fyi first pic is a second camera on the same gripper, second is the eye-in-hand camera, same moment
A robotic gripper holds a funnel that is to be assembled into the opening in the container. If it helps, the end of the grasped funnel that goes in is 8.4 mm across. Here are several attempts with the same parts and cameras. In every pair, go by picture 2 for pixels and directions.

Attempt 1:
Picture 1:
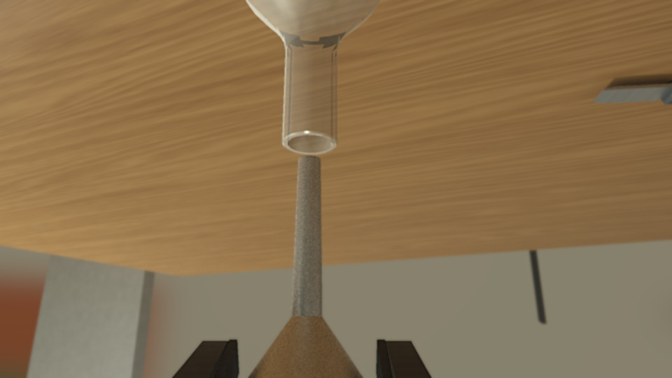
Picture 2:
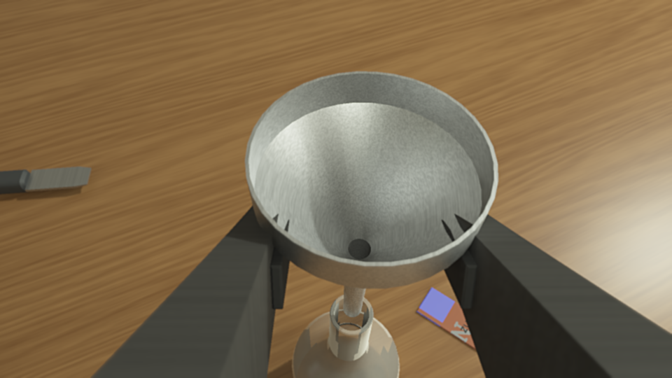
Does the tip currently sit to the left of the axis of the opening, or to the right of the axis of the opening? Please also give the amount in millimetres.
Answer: 0 mm

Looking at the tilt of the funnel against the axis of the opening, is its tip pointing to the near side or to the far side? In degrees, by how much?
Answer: 0 degrees

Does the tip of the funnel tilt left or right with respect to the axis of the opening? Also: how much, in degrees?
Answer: 0 degrees
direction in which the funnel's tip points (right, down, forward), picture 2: [-0.01, 0.59, 0.81]

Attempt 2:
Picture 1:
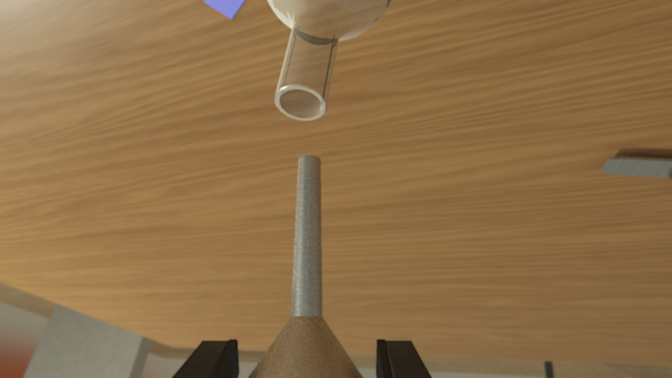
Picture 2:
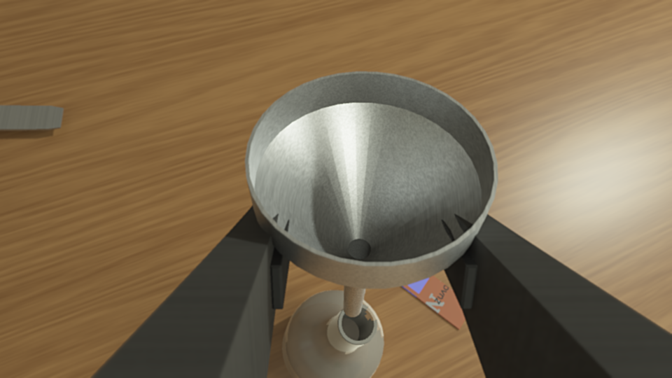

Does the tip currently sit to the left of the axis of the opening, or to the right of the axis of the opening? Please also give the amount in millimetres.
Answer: left, 6 mm

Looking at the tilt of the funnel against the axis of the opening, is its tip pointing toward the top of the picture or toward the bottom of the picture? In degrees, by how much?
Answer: down, 13 degrees

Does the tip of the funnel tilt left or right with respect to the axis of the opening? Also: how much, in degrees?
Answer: right, 7 degrees
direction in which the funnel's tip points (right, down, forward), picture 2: [-0.01, 0.59, 0.81]

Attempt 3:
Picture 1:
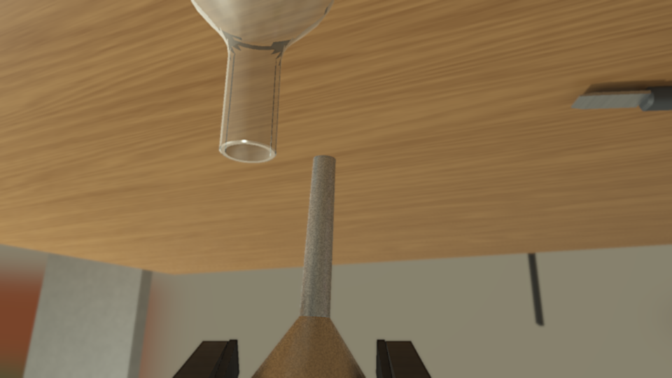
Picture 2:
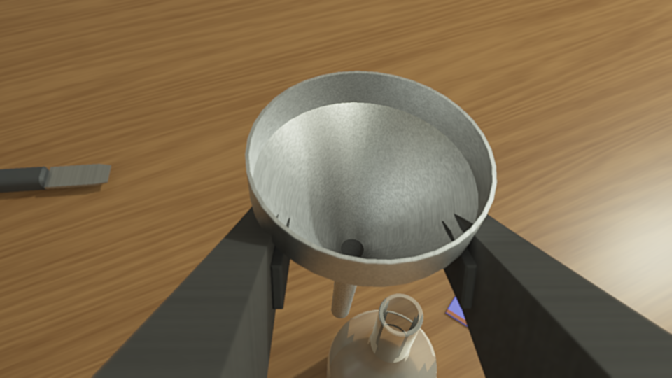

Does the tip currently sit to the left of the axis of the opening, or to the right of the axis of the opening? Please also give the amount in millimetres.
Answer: left, 22 mm

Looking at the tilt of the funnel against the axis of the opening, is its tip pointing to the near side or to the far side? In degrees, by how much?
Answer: near side, 1 degree

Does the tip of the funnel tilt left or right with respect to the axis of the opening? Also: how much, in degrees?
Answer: left, 2 degrees
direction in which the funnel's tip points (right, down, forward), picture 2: [-0.07, 0.60, 0.80]

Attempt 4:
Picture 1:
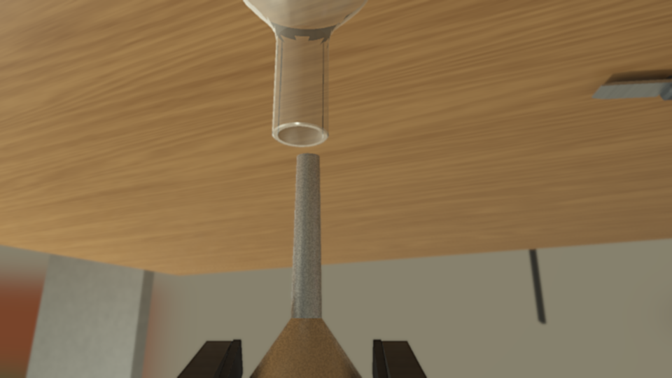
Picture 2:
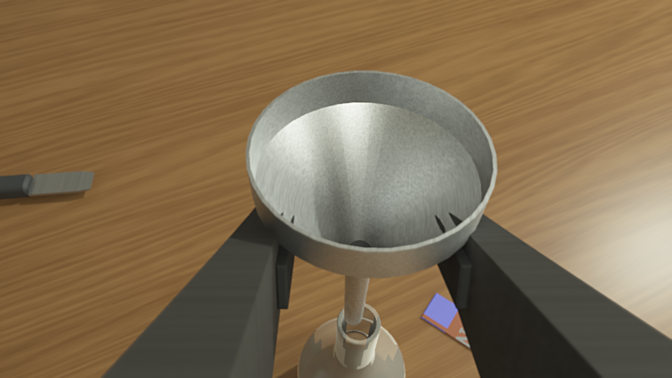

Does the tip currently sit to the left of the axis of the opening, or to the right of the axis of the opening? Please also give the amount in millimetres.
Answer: left, 2 mm

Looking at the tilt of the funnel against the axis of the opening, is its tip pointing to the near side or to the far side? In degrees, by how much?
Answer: near side, 3 degrees

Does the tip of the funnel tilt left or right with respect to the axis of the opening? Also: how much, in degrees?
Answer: right, 1 degree
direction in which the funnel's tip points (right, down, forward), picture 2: [-0.01, 0.64, 0.77]
